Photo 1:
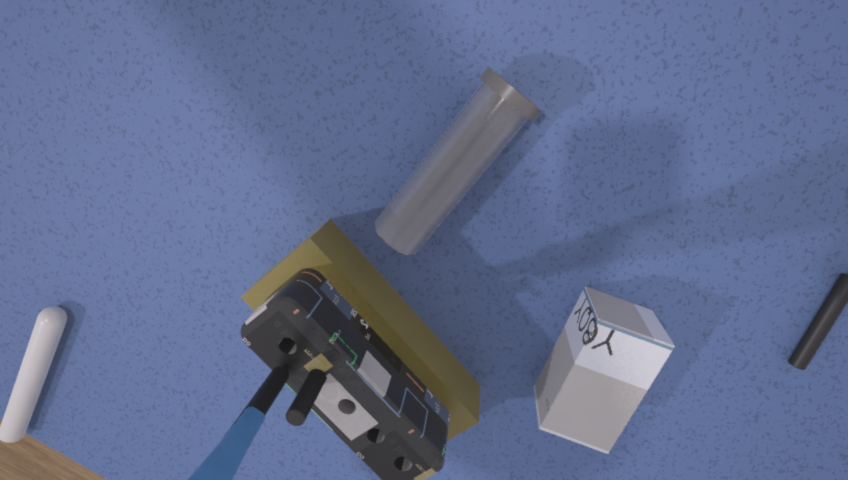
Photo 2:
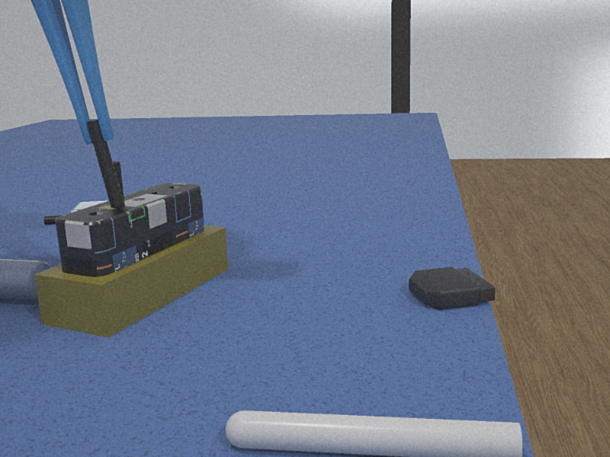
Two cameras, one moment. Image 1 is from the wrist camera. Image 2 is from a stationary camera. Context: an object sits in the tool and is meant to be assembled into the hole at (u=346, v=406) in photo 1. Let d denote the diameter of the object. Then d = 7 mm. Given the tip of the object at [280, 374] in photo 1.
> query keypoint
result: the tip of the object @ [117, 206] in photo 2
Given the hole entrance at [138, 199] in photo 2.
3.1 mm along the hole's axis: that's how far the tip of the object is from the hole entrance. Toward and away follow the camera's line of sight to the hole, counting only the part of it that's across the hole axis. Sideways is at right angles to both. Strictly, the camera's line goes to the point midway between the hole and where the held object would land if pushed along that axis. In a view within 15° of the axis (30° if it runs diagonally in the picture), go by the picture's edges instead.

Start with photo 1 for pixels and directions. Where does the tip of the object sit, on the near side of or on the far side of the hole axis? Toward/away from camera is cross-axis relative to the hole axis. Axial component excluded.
Near side
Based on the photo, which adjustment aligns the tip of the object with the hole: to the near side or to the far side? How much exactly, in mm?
Far side, 2 mm
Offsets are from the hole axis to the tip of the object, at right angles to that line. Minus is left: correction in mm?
28 mm
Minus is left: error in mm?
-28 mm
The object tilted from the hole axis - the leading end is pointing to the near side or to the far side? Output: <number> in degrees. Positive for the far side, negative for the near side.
10
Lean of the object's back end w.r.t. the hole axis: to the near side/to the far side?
Near side
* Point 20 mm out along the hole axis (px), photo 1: [331, 443]
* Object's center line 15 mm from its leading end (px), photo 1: [266, 394]
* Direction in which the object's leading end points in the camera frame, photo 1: [0.03, -0.20, 0.98]
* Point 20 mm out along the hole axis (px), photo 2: [135, 163]
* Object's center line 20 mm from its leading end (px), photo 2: [107, 168]
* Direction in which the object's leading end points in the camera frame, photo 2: [0.21, 0.95, 0.24]
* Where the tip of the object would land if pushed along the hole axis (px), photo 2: [118, 212]
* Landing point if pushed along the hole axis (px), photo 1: [283, 369]
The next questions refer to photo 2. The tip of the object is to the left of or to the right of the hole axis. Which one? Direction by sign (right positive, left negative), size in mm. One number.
-11
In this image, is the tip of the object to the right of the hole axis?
No
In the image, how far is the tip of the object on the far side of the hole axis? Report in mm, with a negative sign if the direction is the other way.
-26
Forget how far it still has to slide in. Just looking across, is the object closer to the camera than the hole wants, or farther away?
closer
